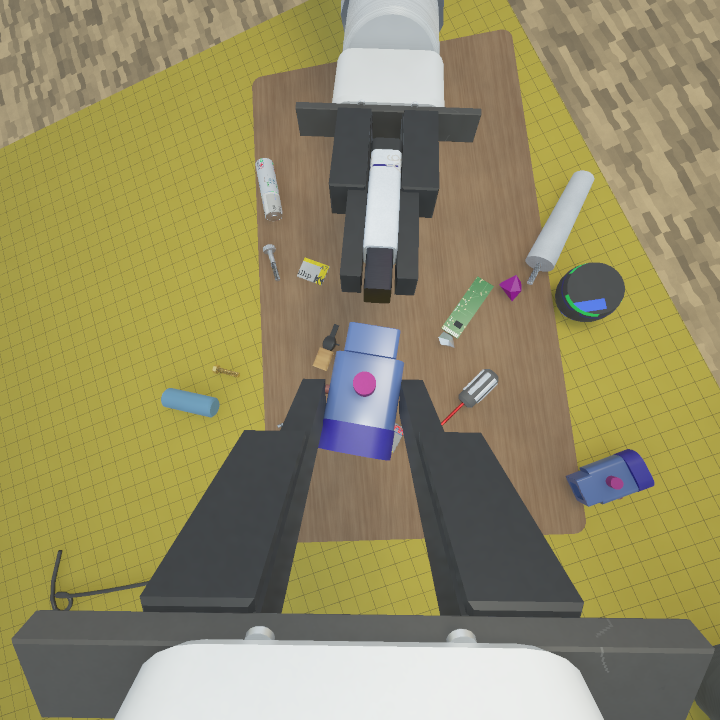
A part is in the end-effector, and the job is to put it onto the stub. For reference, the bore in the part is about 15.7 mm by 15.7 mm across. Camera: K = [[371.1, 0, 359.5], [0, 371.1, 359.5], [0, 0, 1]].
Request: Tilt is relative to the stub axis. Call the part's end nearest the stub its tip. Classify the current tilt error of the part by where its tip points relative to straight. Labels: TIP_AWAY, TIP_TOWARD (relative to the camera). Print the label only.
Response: TIP_TOWARD
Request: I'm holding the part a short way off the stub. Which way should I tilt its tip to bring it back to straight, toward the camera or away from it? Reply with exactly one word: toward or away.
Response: away
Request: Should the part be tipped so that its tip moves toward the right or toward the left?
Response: Its tip should move toward the left.
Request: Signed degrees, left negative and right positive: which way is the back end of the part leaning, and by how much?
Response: -6°
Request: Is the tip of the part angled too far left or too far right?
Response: Too far right
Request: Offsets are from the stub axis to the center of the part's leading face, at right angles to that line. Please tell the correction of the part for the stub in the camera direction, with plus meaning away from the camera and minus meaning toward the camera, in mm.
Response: -3.4 mm
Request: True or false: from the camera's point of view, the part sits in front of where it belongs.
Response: False
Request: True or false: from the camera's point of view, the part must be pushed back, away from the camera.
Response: False
